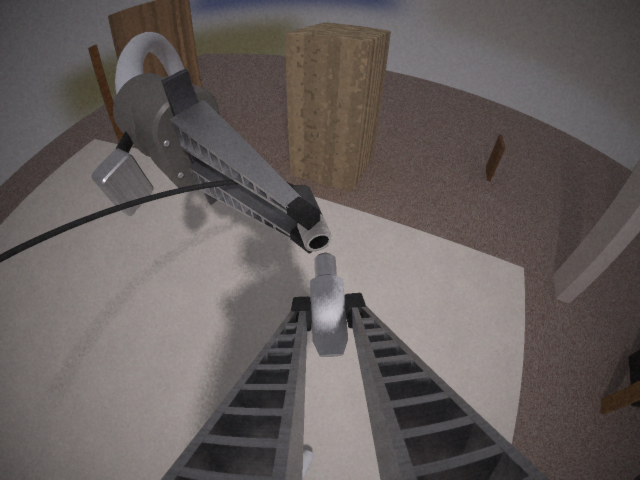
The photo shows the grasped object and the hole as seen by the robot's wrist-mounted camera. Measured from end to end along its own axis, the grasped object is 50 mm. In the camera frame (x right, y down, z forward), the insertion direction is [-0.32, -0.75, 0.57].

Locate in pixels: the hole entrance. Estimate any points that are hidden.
(318, 242)
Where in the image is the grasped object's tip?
(324, 256)
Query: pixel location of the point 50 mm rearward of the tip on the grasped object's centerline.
(331, 354)
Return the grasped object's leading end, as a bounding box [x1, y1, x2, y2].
[317, 252, 332, 259]
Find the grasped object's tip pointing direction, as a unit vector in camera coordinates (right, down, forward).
[-0.05, -0.87, 0.49]
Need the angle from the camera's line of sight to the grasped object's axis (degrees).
64°
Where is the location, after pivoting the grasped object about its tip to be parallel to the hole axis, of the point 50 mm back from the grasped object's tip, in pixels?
(361, 345)
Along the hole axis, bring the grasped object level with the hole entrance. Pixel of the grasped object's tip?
(316, 236)
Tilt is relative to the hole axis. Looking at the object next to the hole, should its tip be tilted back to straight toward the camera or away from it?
Its tip should be tilted back away from the camera.
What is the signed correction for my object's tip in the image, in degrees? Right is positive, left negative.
-17°
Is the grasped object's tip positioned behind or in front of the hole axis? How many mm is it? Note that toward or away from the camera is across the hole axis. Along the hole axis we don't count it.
In front, 5.9 mm
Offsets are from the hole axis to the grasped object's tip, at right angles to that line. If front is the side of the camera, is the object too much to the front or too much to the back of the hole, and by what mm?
Too much to the front, 5.9 mm.
